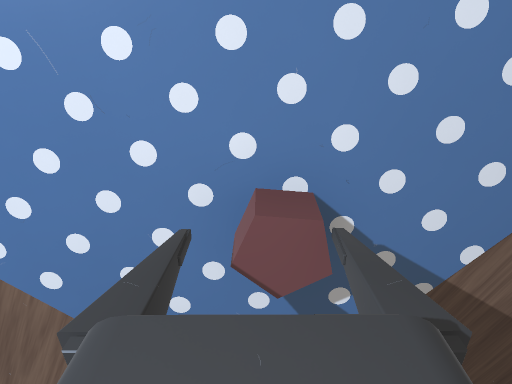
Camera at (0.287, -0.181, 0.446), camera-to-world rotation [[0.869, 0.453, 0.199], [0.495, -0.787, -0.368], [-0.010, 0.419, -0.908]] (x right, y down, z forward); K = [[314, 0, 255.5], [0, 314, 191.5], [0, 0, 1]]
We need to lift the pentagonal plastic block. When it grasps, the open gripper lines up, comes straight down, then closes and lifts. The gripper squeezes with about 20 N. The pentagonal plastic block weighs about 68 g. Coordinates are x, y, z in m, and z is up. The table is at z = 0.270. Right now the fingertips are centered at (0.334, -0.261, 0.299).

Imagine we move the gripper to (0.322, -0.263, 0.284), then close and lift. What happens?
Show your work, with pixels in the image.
Open fingertips: (176, 214) and (307, 212)
Their height above the table: 0.014 m
Way in: a finger hits the pentagonal plastic block at (315, 226).
Answer: A finger hits the pentagonal plastic block on the way in.

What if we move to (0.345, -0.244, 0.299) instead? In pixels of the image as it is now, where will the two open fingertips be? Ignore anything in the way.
(224, 219) and (368, 218)

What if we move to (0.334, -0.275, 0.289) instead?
(185, 241) and (314, 240)

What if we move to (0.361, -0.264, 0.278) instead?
(234, 237) and (356, 236)
